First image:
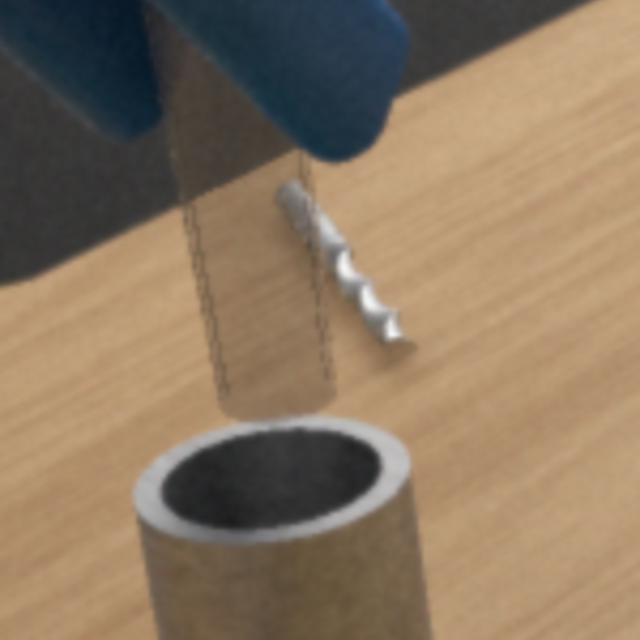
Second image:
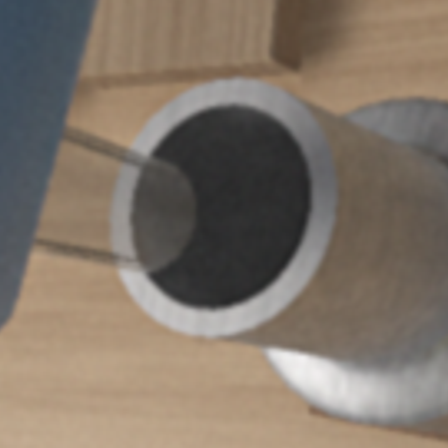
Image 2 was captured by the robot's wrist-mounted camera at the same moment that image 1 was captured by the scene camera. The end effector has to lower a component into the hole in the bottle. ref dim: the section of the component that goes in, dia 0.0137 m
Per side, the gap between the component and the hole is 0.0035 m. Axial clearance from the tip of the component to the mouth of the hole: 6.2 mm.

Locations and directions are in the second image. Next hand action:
Move the component 3 mm up in the image and 3 mm towards the camera. Then guide it straight in.
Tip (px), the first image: (278, 397)
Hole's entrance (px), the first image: (272, 477)
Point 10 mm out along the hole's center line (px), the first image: (257, 381)
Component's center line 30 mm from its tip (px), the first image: (233, 99)
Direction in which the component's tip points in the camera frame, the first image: [0.05, 0.89, 0.46]
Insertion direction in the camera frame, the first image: [0.05, 0.89, 0.46]
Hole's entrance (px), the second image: (216, 207)
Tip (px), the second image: (147, 216)
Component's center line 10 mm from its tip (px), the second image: (86, 199)
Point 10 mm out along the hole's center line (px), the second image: (160, 189)
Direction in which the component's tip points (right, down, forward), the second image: [0.66, 0.08, 0.74]
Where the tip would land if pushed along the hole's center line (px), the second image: (182, 226)
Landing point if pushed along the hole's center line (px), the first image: (287, 456)
